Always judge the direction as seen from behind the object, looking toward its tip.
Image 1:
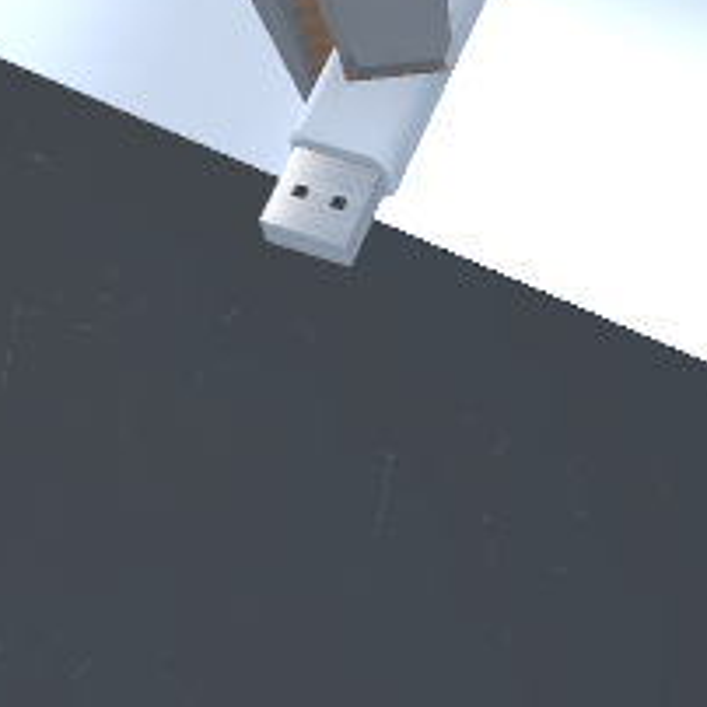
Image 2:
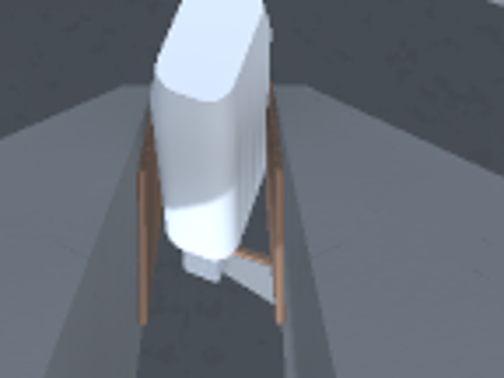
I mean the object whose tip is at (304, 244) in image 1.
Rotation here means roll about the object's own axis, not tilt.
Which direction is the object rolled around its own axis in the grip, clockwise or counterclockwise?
Clockwise
